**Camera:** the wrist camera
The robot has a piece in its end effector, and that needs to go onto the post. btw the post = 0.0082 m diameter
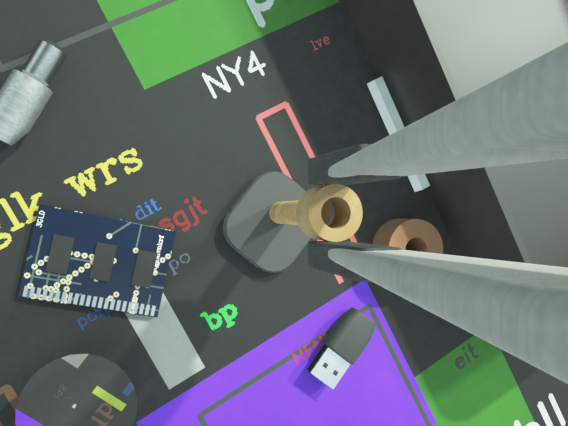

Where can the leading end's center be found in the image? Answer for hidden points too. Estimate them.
(320, 213)

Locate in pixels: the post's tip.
(319, 212)

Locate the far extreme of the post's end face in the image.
(331, 212)

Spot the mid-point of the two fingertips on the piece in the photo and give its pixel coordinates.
(325, 212)

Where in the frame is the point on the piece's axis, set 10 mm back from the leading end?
(333, 212)

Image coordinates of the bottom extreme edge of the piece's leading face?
(321, 239)

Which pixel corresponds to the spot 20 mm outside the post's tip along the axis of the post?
(346, 212)

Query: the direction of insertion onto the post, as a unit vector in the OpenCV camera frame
[-0.29, 0.00, 0.96]

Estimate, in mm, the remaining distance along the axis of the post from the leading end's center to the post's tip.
1.4 mm

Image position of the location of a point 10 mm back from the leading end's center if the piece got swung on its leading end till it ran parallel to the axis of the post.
(333, 213)

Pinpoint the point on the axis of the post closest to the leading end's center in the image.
(320, 212)

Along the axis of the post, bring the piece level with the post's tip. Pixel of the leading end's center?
(319, 213)

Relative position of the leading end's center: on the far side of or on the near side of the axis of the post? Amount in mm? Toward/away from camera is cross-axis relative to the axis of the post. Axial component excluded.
Far side, 0.1 mm

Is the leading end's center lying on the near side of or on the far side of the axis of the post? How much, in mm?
Far side, 0.1 mm

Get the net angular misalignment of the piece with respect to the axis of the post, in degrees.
0.4 degrees
